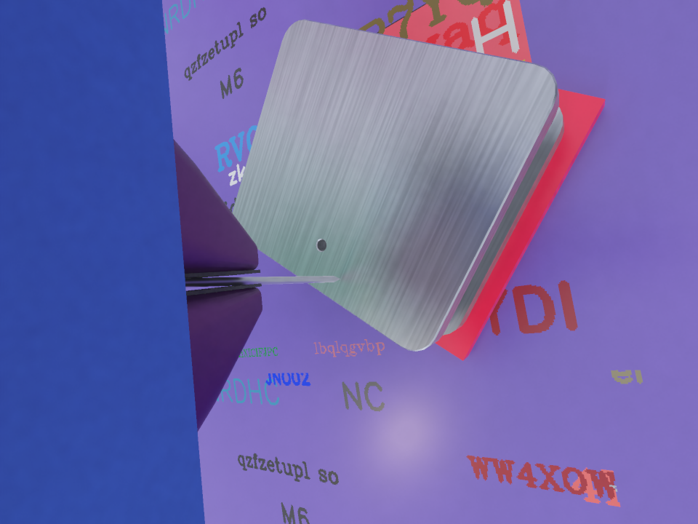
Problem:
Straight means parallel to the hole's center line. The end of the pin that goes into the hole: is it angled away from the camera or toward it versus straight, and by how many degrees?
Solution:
Toward the camera, 4.7°

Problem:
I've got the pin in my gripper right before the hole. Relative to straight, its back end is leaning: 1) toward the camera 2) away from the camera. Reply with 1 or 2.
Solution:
2

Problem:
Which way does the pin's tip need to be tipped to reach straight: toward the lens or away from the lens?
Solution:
Away from the lens, by 4.7°.

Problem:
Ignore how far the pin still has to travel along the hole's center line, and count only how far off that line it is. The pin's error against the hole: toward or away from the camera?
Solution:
Toward

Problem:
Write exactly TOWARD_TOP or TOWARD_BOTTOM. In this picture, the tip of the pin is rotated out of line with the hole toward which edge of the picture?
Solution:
TOWARD_BOTTOM

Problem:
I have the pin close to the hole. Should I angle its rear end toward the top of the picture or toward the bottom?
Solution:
Bottom

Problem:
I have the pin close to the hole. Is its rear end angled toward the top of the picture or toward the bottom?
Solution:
Top

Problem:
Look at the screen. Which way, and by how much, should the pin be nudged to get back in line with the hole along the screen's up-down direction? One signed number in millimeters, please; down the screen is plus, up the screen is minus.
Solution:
-10.6 mm

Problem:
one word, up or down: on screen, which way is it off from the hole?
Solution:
down
